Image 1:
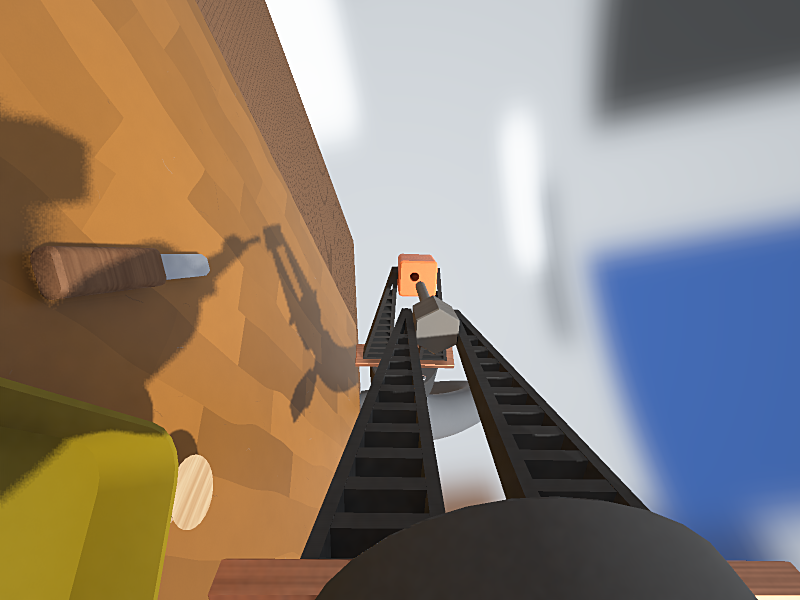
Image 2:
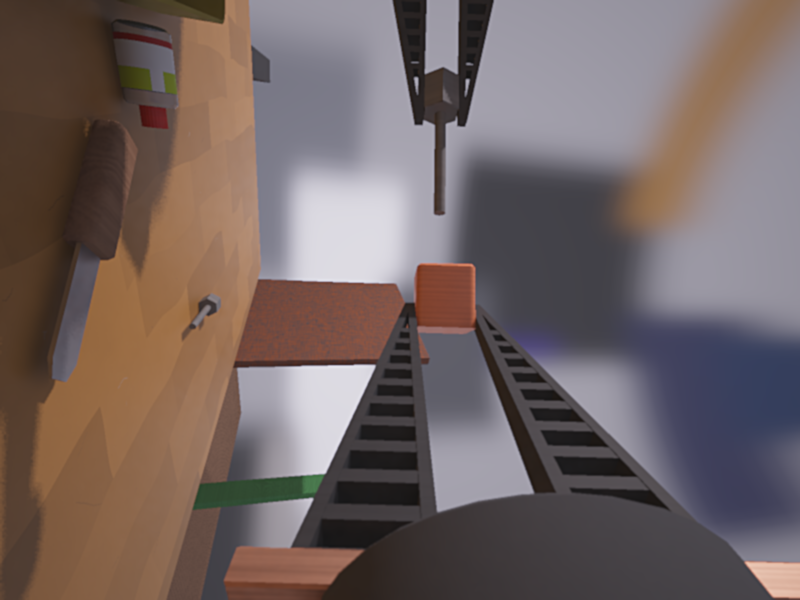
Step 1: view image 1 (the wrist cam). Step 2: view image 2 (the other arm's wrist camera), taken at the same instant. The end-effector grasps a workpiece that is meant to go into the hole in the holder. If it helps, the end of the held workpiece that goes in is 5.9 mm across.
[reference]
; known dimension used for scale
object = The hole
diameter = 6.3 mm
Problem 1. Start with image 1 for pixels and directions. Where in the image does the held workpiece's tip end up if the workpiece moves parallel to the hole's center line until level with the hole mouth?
(416, 274)
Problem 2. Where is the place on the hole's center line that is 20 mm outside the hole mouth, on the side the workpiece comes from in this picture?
(417, 284)
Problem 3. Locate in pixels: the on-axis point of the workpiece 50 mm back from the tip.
(430, 313)
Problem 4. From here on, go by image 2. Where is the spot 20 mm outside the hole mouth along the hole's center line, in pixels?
(437, 230)
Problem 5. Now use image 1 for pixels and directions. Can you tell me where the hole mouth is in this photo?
(414, 276)
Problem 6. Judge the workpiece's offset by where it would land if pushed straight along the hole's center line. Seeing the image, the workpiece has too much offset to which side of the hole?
The right
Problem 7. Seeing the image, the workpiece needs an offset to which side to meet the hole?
The left
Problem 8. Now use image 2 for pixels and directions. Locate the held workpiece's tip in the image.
(439, 213)
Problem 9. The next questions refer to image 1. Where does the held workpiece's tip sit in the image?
(420, 286)
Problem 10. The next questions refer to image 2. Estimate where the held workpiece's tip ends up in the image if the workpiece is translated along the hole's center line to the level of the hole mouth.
(439, 271)
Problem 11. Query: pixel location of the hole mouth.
(437, 271)
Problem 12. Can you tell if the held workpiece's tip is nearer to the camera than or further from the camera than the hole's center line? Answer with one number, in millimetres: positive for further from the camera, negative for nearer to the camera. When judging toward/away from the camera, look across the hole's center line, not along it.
+1.6
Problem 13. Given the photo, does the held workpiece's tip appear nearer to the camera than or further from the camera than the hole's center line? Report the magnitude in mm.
further, 1.6 mm
